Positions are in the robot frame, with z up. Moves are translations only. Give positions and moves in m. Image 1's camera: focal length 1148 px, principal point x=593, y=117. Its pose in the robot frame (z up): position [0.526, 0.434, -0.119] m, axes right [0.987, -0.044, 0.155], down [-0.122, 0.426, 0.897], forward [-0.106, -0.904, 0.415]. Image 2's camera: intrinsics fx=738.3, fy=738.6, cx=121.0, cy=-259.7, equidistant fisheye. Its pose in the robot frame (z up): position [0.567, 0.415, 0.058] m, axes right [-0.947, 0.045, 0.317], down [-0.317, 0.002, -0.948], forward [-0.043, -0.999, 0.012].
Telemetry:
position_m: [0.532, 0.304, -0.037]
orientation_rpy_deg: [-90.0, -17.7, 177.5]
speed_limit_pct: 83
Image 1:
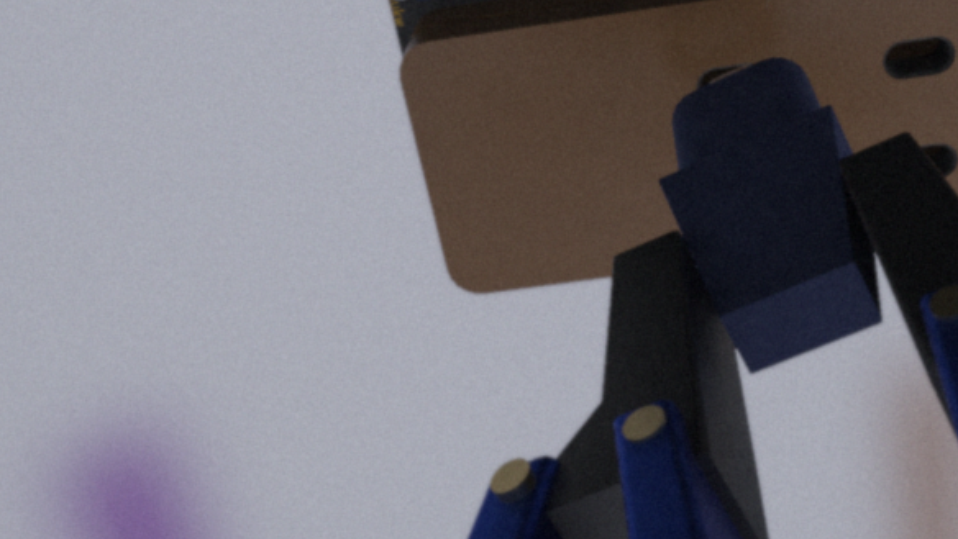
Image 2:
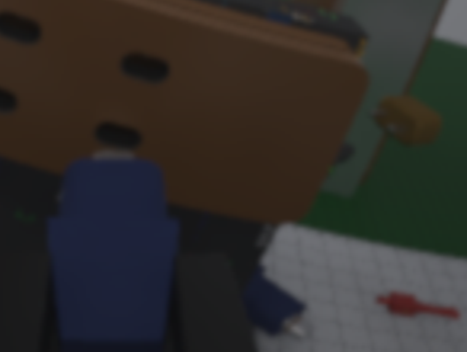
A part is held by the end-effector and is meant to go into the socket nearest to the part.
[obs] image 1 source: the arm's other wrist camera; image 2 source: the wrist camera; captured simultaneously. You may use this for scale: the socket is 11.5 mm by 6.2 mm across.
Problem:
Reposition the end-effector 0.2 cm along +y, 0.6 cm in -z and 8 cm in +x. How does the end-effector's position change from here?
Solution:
[0.080, 0.002, -0.006]

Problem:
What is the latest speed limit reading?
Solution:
83%
